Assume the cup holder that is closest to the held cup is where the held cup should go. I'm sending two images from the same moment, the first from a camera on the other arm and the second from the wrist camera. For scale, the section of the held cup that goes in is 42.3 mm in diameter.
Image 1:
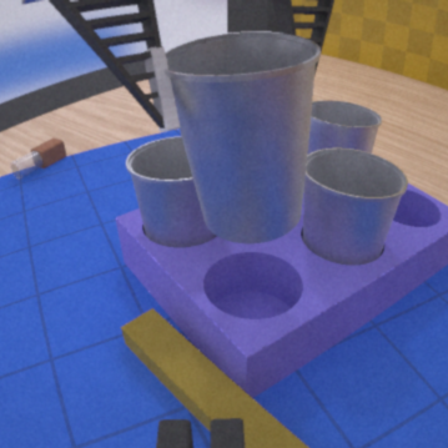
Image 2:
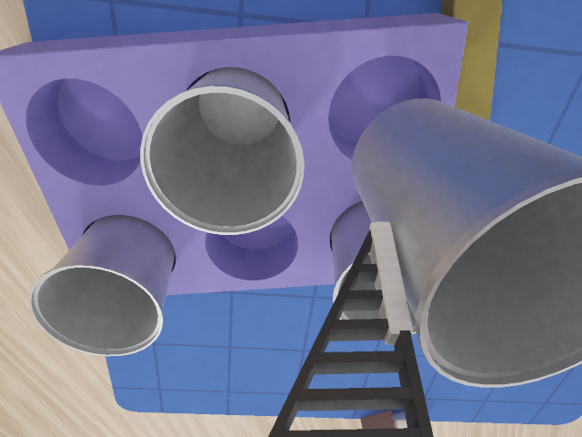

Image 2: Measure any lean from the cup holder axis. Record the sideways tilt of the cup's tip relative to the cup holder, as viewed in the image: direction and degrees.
Left, 6.7°
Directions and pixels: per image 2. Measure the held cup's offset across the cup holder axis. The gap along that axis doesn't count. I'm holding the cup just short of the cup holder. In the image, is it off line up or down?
down
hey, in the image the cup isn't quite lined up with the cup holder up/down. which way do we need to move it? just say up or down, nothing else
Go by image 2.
up
